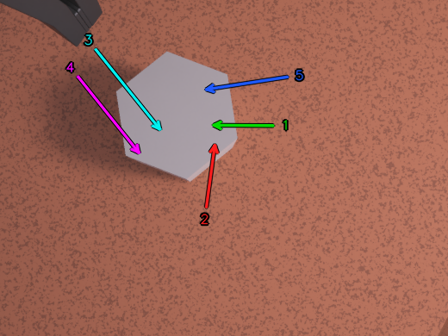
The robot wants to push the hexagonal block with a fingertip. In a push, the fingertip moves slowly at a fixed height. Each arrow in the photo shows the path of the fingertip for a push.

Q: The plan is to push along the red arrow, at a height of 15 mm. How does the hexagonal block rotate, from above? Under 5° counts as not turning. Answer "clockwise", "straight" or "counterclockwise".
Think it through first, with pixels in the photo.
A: The push goes from (206, 207) to (214, 145).
In the photo, it goes mostly up.
The center of mass is at (179, 122).
The push's line passes right of the center of mass.
Pushing up, right of the center of mass, turns it counterclockwise.
Answer: counterclockwise
